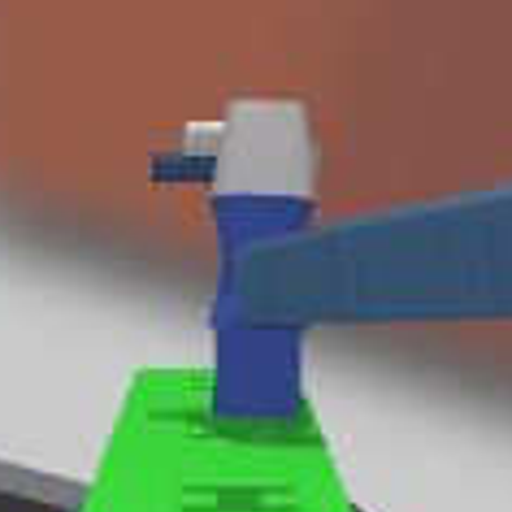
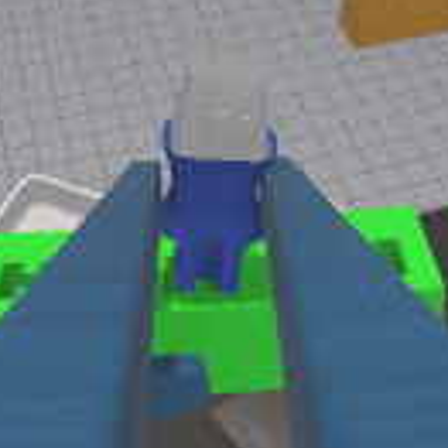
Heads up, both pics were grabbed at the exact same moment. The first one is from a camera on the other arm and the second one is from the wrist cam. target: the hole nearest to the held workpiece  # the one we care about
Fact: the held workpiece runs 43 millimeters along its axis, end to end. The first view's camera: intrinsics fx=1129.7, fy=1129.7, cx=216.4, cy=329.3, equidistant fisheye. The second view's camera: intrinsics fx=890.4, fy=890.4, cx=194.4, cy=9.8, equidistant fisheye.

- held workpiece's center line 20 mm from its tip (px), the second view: (214, 185)
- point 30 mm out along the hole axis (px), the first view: (234, 210)
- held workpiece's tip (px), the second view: (205, 273)
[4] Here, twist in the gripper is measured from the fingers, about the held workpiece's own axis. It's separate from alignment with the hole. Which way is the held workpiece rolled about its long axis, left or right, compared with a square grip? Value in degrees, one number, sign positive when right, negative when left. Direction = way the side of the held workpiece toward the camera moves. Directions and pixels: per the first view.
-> 0
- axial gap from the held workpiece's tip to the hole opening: 1.2 mm
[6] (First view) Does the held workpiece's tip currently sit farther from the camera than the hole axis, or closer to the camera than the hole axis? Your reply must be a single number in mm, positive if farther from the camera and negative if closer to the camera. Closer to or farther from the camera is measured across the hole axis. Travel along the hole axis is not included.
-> 1.6
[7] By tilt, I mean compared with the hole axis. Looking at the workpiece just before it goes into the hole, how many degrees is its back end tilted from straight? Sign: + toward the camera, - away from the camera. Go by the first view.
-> -9°
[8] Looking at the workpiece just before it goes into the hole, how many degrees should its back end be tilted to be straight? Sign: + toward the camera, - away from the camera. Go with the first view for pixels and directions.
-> +9°
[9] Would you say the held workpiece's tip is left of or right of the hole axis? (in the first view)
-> right
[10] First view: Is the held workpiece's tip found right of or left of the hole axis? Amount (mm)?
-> 2.8 mm right
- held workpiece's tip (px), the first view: (254, 416)
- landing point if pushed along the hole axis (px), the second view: (205, 278)
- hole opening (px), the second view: (197, 270)
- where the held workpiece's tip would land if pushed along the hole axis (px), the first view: (254, 424)
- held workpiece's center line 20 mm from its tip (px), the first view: (259, 273)
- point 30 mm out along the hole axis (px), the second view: (184, 133)
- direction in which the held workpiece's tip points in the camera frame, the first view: [-0.04, 1.00, -0.01]
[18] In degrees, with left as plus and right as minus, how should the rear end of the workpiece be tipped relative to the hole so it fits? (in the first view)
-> +2°
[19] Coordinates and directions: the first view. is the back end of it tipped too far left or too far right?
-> right
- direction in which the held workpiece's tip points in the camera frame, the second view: [-0.08, 0.93, 0.37]
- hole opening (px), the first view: (234, 427)
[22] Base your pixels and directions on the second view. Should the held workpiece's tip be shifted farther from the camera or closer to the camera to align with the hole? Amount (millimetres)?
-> 2.9 mm farther
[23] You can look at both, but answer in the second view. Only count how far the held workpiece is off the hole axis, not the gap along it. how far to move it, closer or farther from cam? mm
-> farther, 2.9 mm
